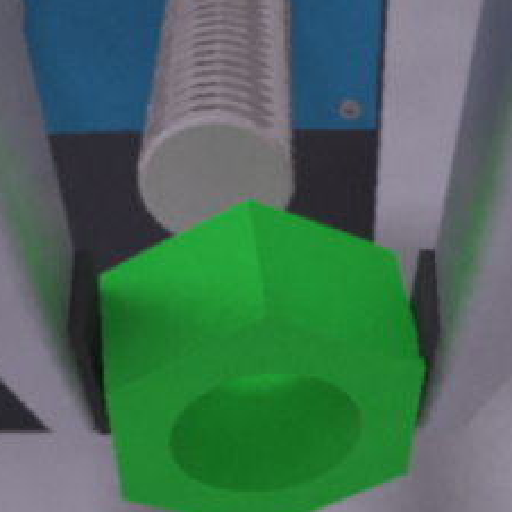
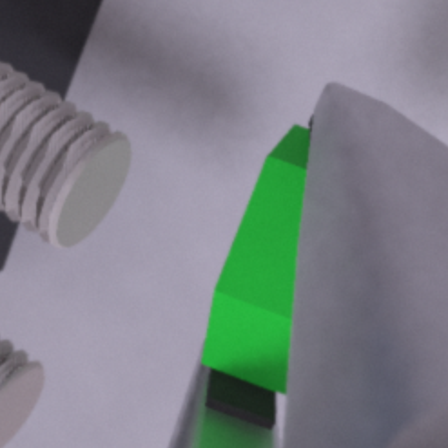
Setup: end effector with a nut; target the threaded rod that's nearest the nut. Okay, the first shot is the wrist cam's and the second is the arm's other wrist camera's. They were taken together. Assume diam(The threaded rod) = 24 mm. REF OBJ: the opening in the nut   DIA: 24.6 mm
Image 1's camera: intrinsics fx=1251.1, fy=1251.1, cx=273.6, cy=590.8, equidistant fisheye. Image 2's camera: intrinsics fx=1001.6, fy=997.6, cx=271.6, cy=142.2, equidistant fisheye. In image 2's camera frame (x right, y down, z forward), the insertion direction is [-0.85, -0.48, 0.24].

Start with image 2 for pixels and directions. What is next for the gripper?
Swing the nut's tail end 10.3 degrees toward the bottom of the picture and 5.4 degrees to the near side, pivoting on its leading end. Move the nut 7 mm toward the bottom of the picture and 2 mm to the near side. Then slide it straight on.
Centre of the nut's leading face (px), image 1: (248, 318)
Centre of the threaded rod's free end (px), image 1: (215, 184)
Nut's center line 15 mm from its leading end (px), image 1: (261, 403)
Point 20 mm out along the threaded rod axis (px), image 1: (210, 260)
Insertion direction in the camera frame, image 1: [0.00, -0.77, 0.63]
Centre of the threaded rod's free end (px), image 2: (94, 194)
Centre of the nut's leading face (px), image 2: (247, 241)
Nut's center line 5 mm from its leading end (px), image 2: (275, 251)
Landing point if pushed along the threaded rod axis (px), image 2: (117, 163)
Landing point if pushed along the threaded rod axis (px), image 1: (251, 208)
